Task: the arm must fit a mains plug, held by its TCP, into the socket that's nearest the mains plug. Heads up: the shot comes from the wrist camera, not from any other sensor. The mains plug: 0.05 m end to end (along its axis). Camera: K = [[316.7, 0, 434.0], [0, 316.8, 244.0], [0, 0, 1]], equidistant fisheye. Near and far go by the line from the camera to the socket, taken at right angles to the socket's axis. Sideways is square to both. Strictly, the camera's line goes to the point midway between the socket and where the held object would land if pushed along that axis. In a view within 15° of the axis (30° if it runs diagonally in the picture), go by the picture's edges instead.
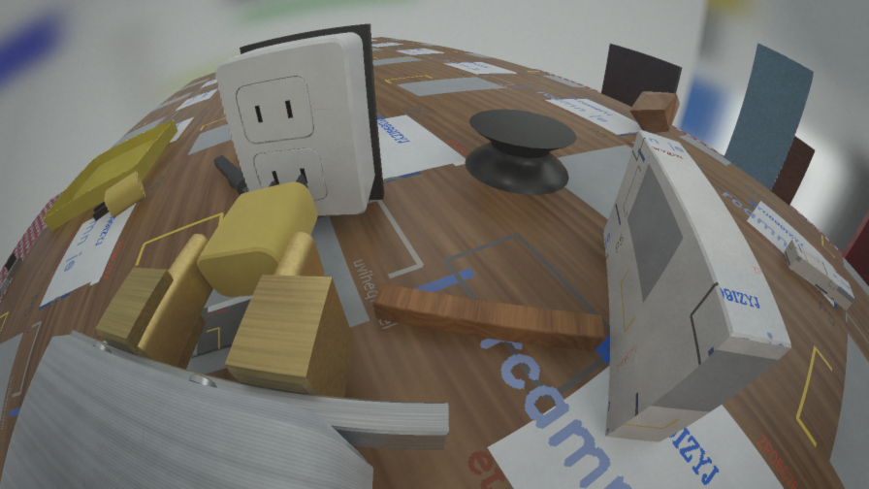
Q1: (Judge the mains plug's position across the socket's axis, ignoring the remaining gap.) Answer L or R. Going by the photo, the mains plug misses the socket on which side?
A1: R
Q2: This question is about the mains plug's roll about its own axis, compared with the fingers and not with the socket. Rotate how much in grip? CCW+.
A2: -7.1°
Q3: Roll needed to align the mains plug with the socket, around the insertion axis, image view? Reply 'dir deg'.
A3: cw 7.0
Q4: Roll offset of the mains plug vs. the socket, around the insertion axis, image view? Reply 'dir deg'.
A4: ccw 7.0
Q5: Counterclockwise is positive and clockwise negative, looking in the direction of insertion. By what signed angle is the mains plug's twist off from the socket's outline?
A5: +7.0°
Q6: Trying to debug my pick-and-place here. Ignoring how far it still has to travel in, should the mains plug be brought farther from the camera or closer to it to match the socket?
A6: Closer
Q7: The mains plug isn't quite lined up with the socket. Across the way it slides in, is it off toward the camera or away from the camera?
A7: away
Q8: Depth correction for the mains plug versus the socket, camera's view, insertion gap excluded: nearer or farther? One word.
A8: nearer
